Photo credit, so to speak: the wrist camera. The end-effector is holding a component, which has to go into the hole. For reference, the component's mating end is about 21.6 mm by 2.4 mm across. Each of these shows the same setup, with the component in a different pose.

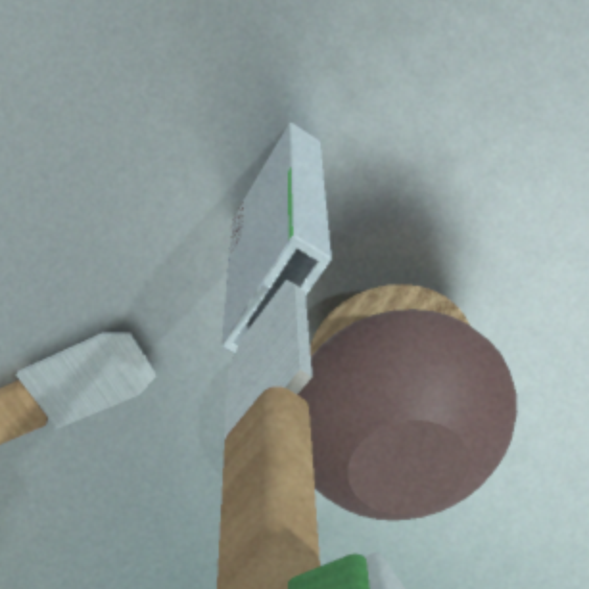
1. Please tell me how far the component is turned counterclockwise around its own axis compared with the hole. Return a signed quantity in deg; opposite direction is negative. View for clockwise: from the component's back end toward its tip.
-4
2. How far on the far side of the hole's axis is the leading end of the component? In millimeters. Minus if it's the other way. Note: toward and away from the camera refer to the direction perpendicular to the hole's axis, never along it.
-2.2
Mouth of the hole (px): (273, 304)
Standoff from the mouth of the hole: 7.2 mm

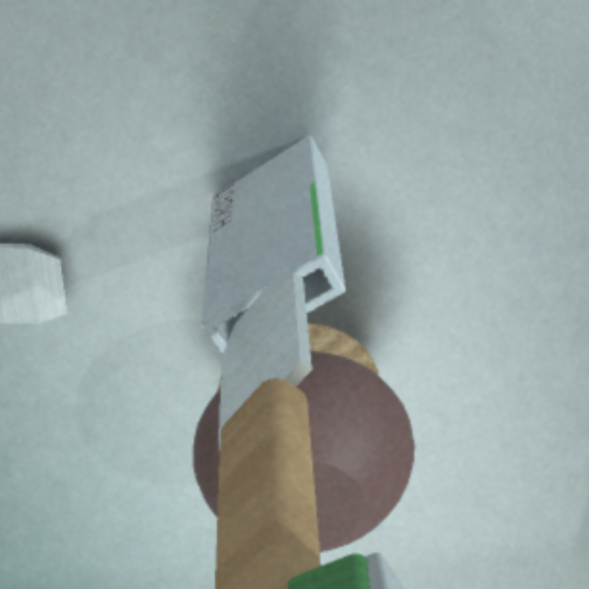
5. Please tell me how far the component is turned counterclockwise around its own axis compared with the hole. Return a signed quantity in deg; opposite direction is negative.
21
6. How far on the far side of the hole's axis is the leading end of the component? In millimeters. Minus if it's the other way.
-3.5
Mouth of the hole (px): (272, 308)
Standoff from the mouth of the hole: 2.1 mm

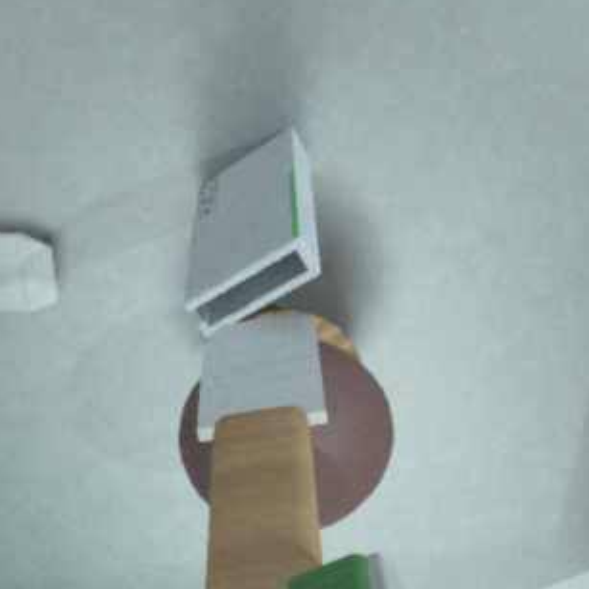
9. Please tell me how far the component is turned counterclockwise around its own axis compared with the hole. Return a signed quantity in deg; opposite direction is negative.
-22
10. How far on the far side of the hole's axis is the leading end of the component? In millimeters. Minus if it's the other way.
0.9
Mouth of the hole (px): (250, 290)
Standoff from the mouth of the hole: 11.3 mm

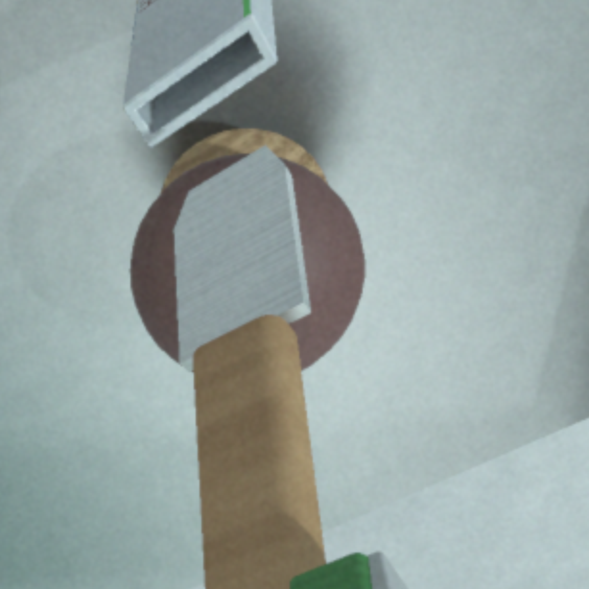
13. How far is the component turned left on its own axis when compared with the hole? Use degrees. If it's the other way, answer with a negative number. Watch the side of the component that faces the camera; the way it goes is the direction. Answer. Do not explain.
0
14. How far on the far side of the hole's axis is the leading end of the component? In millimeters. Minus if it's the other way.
4.5
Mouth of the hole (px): (198, 85)
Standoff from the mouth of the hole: 21.6 mm

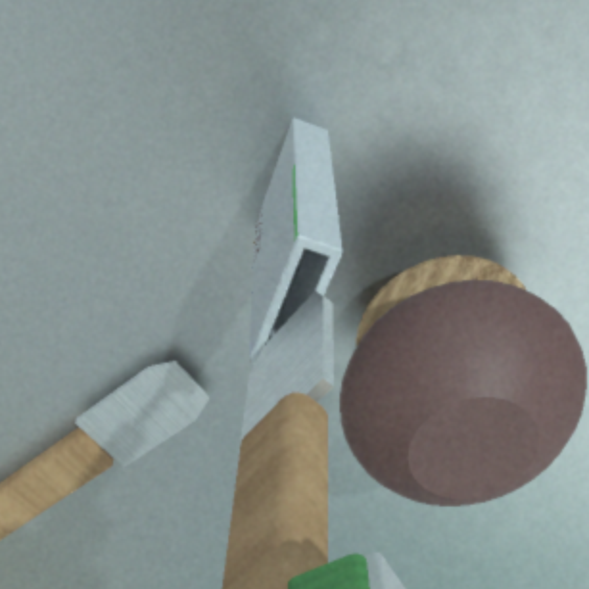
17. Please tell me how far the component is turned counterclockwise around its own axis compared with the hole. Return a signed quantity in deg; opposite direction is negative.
-20
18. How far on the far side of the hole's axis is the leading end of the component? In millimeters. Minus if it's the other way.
1.9
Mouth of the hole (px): (293, 309)
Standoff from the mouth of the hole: 1.0 mm

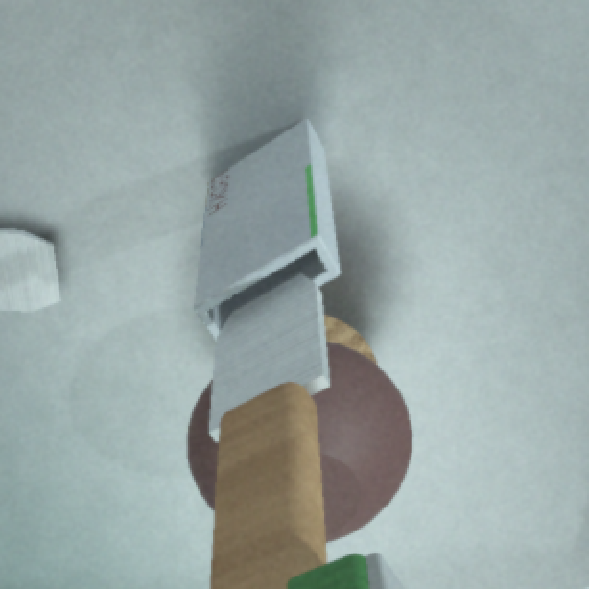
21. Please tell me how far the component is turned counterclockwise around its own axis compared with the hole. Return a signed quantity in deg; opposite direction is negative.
0
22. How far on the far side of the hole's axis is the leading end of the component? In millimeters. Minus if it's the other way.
0.2
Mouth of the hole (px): (265, 292)
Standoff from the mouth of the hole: 1.0 mm

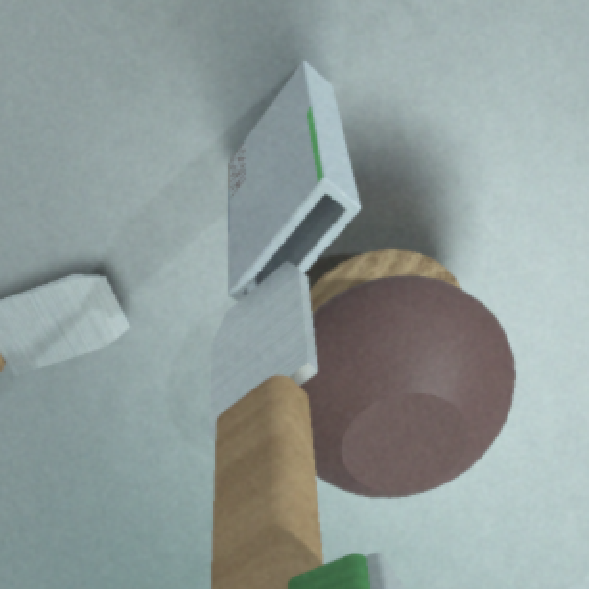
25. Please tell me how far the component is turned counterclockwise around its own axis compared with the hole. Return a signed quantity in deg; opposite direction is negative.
-10
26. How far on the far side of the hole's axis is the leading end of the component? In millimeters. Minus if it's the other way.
5.7
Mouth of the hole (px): (292, 253)
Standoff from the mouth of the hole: 1.3 mm

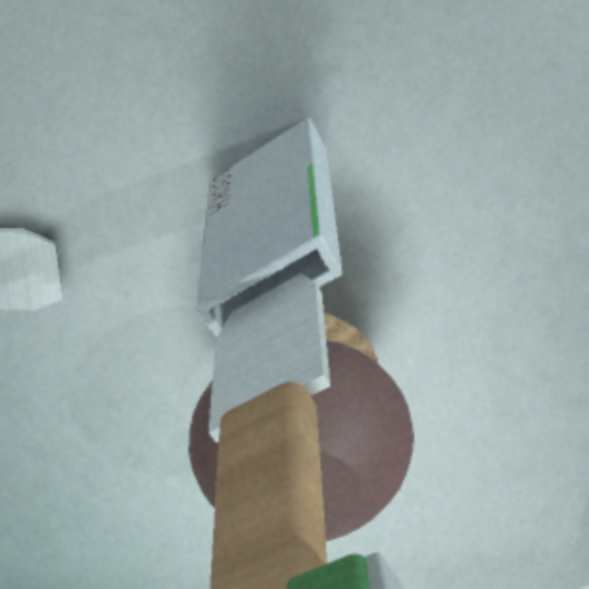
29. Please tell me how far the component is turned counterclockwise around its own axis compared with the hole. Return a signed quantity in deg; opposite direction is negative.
0
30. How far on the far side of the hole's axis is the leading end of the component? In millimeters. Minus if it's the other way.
0.0
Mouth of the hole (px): (267, 291)
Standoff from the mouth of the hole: 1.4 mm
